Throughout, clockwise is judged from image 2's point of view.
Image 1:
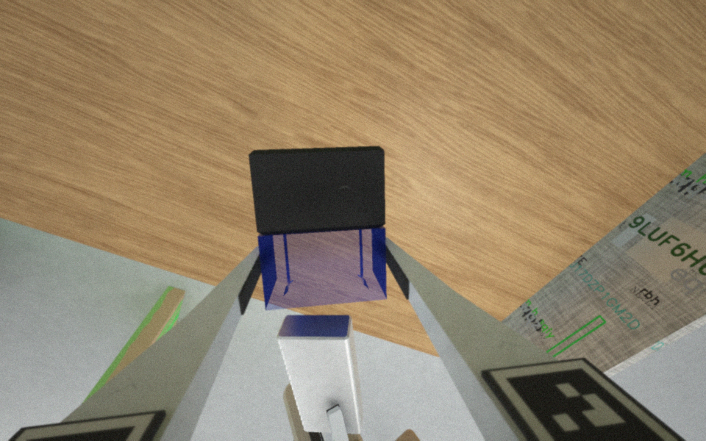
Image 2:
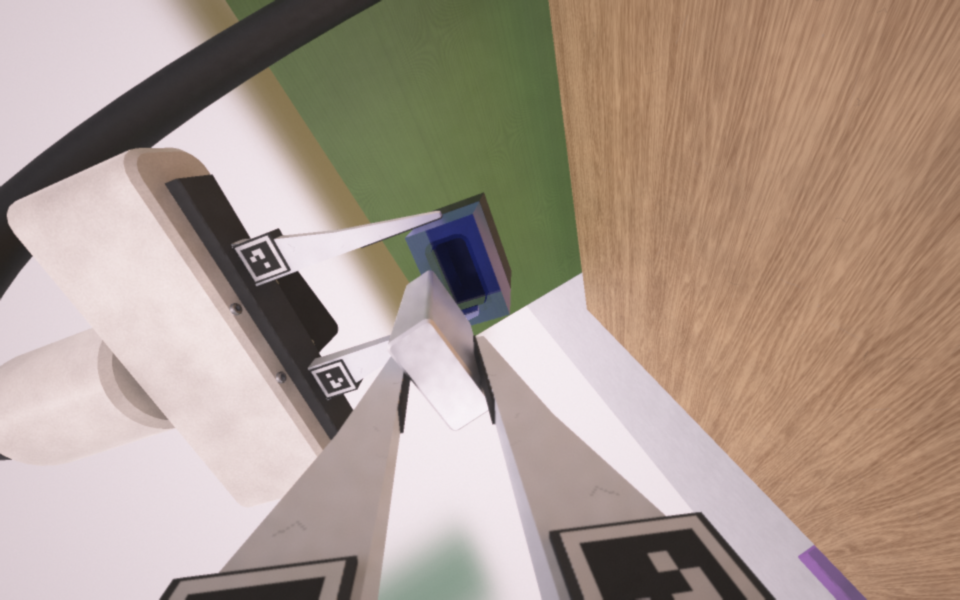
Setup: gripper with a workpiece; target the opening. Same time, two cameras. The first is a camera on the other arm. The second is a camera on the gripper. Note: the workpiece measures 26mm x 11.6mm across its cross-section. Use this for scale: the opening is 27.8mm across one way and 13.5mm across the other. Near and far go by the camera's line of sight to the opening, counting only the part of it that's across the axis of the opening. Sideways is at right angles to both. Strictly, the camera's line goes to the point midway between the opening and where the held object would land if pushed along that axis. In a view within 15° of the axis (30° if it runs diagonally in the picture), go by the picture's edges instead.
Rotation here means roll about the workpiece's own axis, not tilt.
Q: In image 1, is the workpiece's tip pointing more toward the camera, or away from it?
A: toward

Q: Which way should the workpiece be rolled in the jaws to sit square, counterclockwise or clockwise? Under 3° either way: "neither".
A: clockwise
